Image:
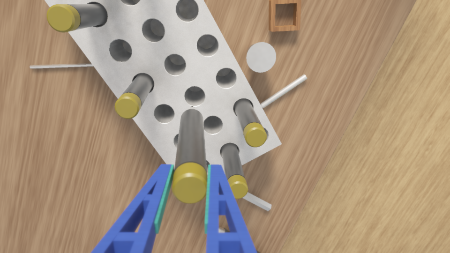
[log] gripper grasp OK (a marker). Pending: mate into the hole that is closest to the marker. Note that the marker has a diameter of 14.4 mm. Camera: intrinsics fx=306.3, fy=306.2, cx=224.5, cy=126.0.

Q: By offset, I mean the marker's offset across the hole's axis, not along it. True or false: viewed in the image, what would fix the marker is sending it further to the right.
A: True
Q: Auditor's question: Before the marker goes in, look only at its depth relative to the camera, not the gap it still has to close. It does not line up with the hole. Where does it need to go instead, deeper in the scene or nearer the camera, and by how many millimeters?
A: Deeper in the scene, 1.4 mm
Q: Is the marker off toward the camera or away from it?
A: toward
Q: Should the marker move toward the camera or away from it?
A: away
